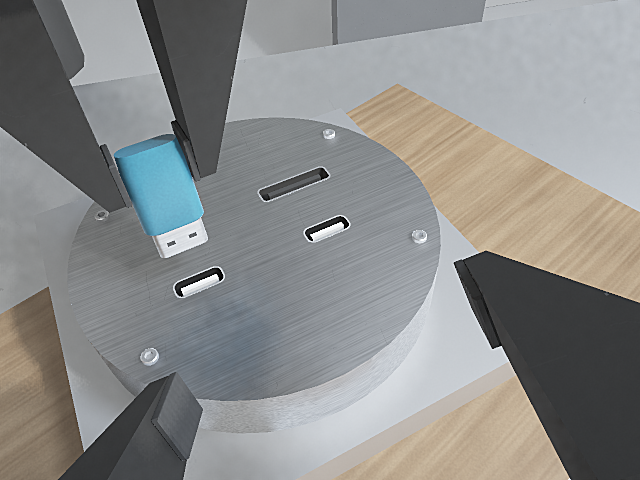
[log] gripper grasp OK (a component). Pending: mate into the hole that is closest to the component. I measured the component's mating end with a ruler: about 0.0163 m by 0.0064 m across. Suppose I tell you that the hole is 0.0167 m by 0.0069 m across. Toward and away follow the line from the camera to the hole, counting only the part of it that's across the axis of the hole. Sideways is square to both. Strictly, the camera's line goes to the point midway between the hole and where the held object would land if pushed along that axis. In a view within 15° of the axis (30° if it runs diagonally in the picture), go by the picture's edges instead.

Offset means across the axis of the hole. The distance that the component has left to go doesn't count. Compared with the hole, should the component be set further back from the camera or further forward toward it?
Further forward
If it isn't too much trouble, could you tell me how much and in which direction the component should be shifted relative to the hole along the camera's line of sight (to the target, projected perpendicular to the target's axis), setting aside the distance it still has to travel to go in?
4.7 mm toward the camera
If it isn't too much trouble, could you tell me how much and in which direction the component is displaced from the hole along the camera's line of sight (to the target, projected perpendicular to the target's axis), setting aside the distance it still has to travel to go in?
4.7 mm away from the camera
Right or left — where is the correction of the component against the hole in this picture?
Right
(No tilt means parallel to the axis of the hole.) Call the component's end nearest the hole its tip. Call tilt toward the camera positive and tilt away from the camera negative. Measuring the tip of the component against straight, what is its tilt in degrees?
+17°
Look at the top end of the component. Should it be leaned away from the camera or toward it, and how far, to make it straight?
Toward the camera, 17 degrees
